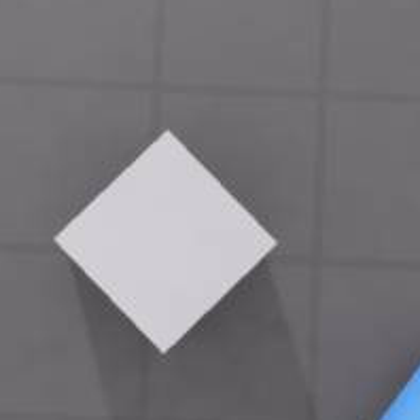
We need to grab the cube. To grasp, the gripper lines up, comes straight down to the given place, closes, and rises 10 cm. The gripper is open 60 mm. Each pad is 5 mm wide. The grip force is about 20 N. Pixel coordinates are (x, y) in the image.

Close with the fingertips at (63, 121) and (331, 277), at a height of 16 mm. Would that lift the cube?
Yes.
